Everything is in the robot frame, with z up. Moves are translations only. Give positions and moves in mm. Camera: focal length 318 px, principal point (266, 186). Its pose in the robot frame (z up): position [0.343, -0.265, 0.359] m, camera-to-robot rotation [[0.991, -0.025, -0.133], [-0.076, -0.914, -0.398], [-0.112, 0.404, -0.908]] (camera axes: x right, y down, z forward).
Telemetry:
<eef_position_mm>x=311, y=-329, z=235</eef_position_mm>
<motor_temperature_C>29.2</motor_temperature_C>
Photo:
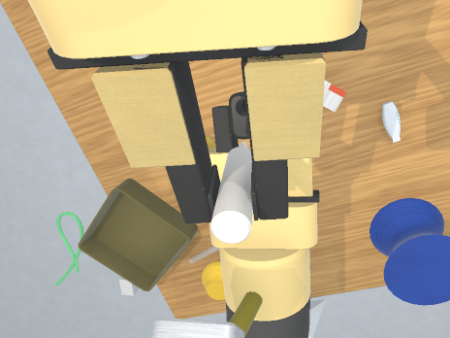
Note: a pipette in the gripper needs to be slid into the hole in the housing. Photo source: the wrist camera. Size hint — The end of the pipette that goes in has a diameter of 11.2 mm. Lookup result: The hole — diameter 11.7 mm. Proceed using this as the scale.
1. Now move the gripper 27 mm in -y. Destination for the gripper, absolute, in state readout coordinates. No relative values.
x=311, y=-356, z=235
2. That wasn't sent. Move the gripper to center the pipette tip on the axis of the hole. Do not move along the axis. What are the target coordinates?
x=307, y=-311, z=233
